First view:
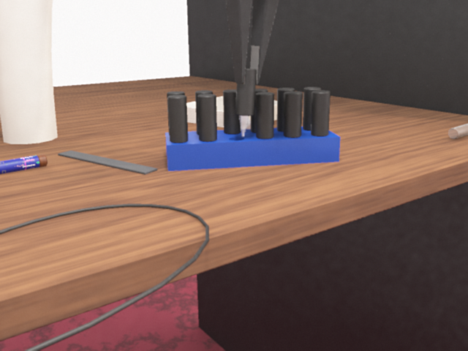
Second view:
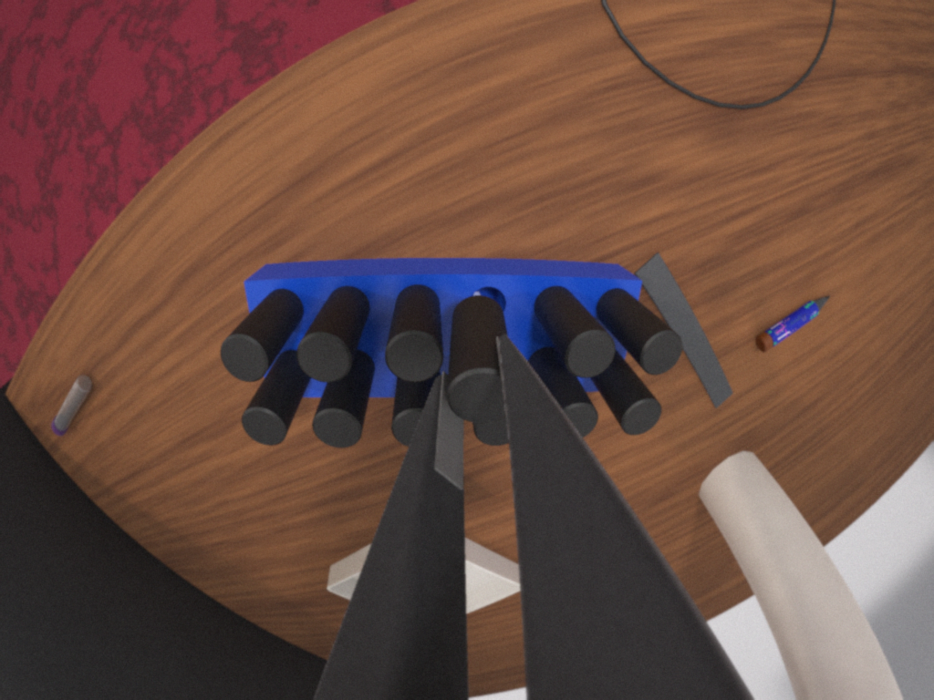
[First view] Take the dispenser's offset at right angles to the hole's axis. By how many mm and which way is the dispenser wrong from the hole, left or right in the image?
7.0 mm right
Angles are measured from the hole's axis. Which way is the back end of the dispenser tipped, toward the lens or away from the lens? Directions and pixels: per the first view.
Away from the lens
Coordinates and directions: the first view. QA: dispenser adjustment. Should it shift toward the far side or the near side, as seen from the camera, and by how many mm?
Far side, 5.9 mm
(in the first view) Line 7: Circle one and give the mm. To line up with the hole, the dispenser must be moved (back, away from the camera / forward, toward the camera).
Back, away from the camera, 5.9 mm
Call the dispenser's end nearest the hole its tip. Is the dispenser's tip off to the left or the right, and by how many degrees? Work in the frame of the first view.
The left, 4°
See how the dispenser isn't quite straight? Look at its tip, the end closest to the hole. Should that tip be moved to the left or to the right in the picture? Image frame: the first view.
Right
